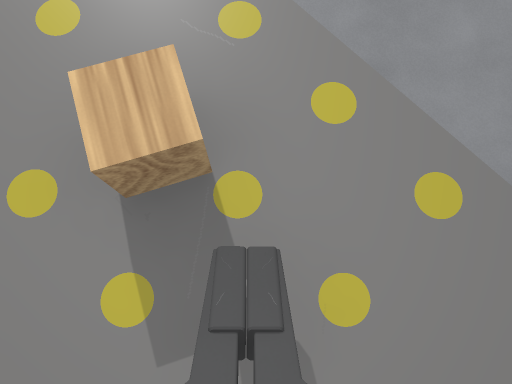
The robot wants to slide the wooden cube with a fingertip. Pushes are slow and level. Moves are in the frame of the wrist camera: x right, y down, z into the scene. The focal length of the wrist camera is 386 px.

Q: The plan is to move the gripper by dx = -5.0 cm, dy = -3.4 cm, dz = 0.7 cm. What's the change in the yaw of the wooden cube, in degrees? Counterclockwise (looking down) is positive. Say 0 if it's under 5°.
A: -35

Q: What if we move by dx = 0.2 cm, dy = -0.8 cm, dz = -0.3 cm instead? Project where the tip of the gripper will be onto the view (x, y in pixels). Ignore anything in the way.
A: (251, 238)

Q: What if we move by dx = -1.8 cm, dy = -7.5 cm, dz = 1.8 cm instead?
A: (199, 52)

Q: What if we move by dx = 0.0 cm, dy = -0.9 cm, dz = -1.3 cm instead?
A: (245, 239)

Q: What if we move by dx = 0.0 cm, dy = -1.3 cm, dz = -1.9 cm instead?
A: (245, 228)

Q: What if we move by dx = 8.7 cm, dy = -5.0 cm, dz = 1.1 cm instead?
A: (488, 117)

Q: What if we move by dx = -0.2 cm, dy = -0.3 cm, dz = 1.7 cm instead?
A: (242, 245)
